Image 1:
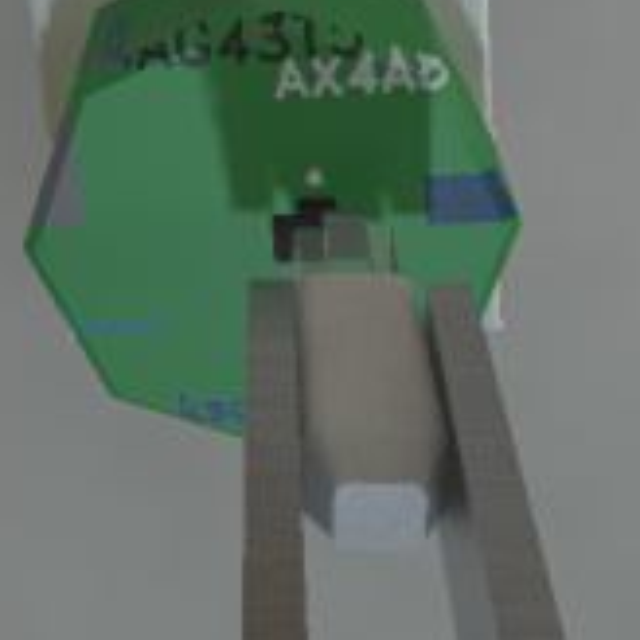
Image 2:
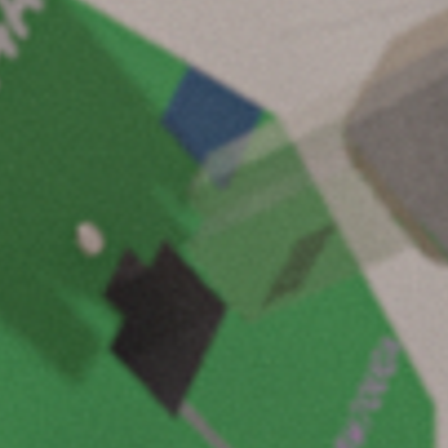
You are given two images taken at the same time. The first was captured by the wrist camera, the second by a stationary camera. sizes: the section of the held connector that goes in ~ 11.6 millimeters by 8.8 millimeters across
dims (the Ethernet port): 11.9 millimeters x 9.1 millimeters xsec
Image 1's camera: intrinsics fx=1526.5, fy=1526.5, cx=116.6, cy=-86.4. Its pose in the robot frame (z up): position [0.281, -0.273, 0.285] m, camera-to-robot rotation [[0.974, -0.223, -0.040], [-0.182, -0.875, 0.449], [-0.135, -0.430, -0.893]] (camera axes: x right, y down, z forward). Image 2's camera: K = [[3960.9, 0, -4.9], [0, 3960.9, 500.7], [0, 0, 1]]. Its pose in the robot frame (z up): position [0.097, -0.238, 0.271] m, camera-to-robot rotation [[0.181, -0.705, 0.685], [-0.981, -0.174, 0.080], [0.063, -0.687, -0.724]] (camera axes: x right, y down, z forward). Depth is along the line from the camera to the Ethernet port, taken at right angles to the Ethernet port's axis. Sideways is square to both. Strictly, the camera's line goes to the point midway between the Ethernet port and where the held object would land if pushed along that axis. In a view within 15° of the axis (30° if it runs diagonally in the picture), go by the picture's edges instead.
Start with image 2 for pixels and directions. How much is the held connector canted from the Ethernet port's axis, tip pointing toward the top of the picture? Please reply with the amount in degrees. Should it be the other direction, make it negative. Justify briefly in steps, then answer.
Tip at (244, 238)
10 mm back along its center line: (358, 182)
If it were straight, that would be at (354, 180)
The difference has a component of 3.9 px toward the bottom of the picture
At about 15.55 px/mm, that's 3.9 / 15.55 = 0.3 mm
Its rear end leans asin(0.3 / 10) = 2° that way, so its tip points toward the top of the picture
Answer: +2
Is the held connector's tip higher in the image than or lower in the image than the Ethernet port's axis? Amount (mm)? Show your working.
Tip at (244, 238), Ethernet port at (169, 327)
Gap along the axis ≈ 7.8 mm
Pushed straight in, it lands at (163, 281)
Its miss has a component of 44.4 px toward the top of the picture
Scale that way ≈ 14.89 px/mm
Offset = 44.4 / 14.89 = 3.0 mm
Answer: 3.0 mm higher
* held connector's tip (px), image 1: (342, 250)
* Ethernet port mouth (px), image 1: (318, 237)
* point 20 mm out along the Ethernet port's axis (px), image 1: (324, 317)
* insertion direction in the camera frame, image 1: [0.09, -0.27, 0.96]
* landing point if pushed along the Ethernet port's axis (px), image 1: (339, 221)
